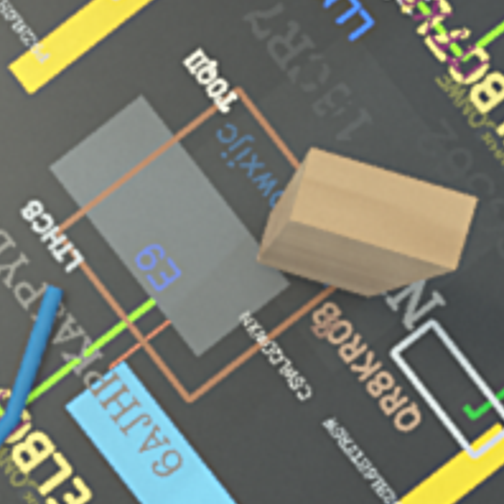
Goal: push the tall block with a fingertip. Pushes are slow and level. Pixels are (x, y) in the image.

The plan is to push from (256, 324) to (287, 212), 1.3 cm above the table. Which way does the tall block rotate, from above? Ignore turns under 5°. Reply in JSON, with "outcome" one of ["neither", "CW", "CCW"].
{"outcome": "CW"}
